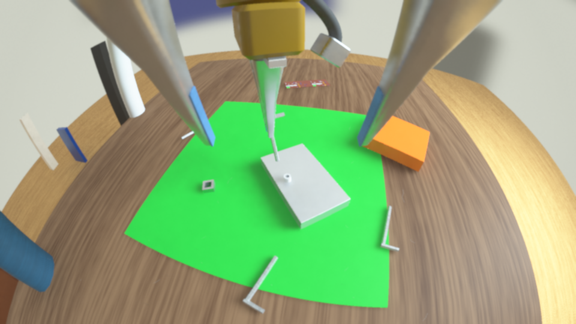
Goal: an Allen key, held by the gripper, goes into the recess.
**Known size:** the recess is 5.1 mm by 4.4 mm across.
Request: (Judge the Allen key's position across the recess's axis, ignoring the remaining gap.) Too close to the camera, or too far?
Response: Too far.

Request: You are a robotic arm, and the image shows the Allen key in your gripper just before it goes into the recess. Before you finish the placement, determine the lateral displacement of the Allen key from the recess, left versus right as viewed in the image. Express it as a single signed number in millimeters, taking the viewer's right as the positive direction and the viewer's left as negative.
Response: -10.8 mm

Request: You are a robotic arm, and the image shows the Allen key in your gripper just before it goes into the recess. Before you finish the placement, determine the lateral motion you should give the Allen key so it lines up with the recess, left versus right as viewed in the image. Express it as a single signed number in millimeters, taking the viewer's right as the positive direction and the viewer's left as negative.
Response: +10.8 mm

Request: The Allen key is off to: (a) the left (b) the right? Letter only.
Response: a

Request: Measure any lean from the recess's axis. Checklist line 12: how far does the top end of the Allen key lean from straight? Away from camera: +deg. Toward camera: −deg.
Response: 16°

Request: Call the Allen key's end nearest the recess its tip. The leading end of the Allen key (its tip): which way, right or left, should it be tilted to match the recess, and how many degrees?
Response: Left, 8°
